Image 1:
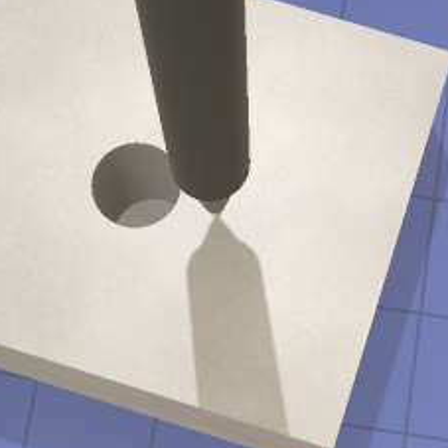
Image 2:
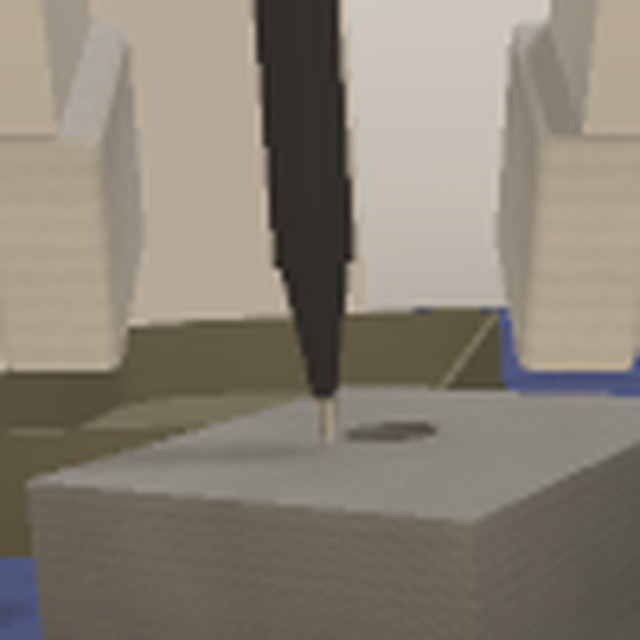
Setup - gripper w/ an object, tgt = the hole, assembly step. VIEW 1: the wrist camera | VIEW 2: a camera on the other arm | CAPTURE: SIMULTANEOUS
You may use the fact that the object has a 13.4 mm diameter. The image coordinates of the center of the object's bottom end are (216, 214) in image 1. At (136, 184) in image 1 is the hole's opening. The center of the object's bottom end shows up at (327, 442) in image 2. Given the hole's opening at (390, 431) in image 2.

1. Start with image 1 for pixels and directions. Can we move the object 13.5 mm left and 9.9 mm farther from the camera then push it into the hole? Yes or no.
Yes. It's already straight, so go ahead.

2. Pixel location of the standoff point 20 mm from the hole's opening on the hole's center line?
(125, 149)

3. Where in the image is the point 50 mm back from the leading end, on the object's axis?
(204, 118)

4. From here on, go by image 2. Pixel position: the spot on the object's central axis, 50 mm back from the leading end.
(305, 134)

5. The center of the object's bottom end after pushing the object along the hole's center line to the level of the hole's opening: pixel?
(328, 450)

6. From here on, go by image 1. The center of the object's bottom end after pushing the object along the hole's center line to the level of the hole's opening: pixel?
(216, 217)

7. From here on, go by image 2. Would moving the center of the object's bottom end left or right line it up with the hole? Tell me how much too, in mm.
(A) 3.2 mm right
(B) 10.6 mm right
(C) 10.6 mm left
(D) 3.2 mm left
B

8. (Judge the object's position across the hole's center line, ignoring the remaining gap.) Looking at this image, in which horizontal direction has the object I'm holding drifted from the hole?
To the left.

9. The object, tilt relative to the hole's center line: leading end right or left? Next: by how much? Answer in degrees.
0 degrees
